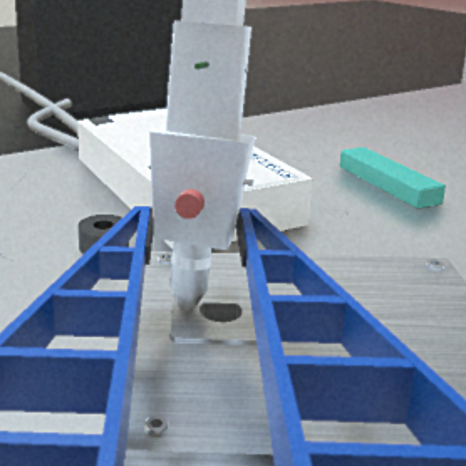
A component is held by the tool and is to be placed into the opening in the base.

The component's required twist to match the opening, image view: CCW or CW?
CCW
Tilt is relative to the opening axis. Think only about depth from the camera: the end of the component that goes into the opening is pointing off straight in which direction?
Toward the camera
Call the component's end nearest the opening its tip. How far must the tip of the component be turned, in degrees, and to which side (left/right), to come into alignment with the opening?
4 degrees, right
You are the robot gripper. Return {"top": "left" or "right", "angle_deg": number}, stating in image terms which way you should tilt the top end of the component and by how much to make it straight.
{"top": "left", "angle_deg": 4}
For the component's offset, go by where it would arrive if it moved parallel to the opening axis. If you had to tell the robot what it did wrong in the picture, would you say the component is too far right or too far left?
I'd say it's too far left.
